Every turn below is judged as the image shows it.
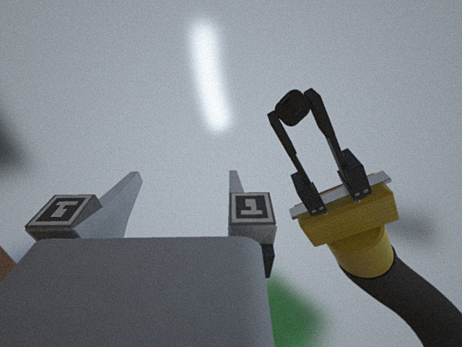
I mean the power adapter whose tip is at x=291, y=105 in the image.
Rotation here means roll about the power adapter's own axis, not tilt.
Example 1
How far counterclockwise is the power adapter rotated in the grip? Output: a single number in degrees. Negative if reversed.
14.6

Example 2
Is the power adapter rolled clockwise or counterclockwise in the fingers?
Counterclockwise
